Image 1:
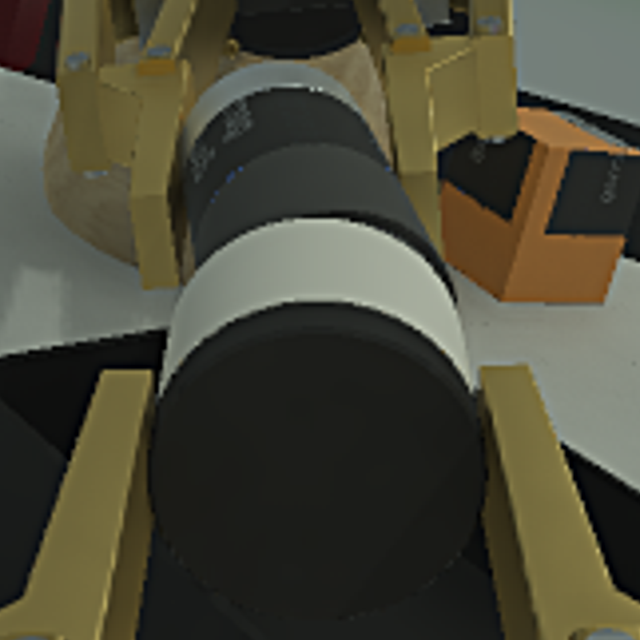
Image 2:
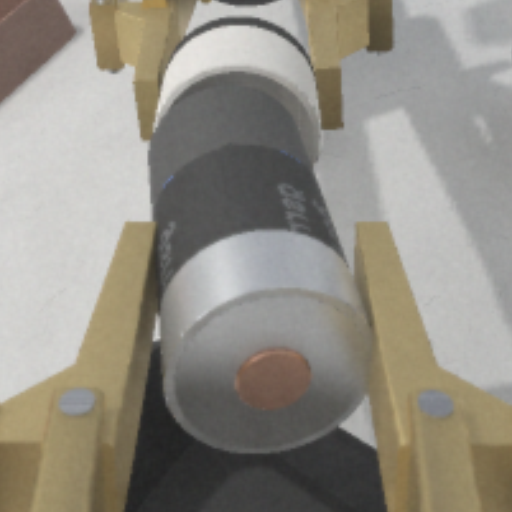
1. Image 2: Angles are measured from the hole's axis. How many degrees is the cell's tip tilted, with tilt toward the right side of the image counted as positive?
-9°

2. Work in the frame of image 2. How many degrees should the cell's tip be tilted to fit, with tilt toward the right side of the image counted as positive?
9°

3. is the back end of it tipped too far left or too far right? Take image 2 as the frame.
right

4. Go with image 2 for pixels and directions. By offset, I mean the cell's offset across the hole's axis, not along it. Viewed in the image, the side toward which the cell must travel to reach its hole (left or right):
Right

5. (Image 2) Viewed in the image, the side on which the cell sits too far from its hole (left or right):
Left

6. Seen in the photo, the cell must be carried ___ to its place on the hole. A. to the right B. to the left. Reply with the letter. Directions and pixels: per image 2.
A
